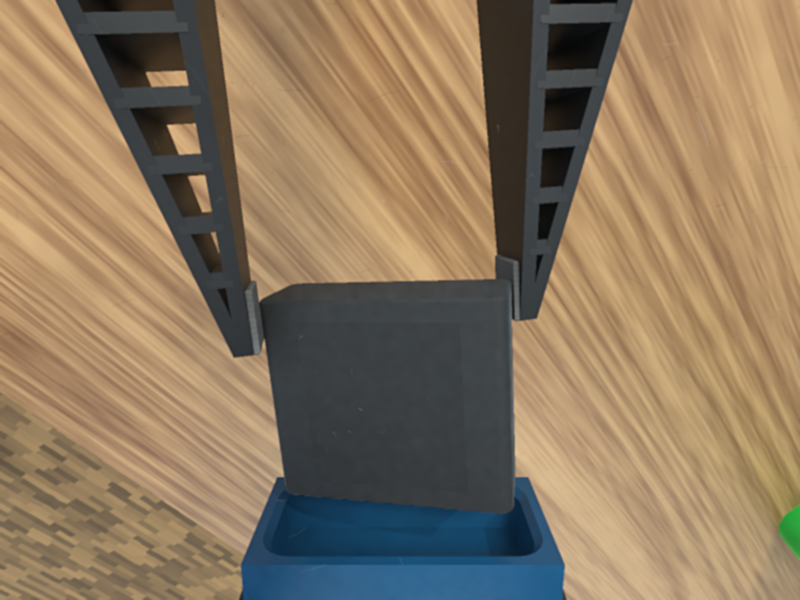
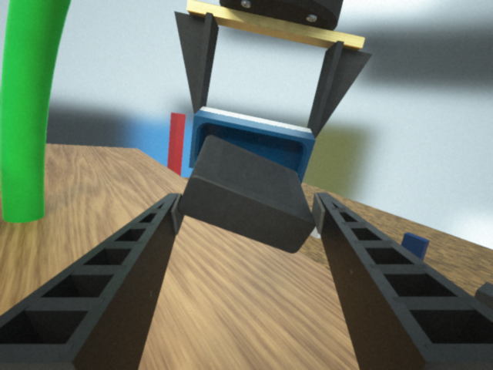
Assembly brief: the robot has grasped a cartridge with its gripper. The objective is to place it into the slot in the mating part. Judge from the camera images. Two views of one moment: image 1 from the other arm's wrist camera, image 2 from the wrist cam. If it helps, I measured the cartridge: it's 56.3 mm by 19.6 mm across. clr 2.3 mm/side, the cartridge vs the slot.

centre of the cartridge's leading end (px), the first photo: [400, 481]
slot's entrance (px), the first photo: [402, 515]
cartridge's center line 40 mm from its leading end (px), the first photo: [388, 330]
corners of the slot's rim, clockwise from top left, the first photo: [289, 485], [516, 485], [540, 550], [265, 550]
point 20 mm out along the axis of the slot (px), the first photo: [402, 441]
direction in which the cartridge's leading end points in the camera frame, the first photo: [0.07, 0.97, 0.23]
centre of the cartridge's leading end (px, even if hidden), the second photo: [247, 167]
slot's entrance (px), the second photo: [249, 154]
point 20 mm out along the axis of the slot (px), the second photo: [247, 168]
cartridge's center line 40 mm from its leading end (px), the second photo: [247, 205]
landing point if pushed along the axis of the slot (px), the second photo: [248, 164]
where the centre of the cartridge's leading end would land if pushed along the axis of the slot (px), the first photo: [401, 500]
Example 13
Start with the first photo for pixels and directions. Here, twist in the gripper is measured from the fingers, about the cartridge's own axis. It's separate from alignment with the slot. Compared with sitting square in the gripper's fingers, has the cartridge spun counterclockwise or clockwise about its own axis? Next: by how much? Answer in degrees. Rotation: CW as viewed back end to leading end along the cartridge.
clockwise, 25°
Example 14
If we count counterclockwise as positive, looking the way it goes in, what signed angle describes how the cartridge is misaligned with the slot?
-14°
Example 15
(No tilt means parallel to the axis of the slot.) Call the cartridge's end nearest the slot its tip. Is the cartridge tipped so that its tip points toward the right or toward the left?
Its tip points toward the right.
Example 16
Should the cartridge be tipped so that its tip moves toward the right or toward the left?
Its tip should move toward the left.
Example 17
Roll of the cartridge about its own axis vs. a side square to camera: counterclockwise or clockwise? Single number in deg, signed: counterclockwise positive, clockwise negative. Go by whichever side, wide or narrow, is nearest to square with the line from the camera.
-17
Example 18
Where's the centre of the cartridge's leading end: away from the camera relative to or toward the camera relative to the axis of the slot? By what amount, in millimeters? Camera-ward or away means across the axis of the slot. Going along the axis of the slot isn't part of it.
away, 6 mm
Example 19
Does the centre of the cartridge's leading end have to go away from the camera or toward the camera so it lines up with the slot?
toward
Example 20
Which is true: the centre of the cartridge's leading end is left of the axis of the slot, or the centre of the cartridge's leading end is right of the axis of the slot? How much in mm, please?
0 mm
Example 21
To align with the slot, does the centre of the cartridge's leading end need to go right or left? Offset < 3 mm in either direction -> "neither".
neither
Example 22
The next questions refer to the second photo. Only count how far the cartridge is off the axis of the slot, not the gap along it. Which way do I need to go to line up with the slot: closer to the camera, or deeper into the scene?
Closer to the camera.
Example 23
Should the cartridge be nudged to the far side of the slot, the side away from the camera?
No
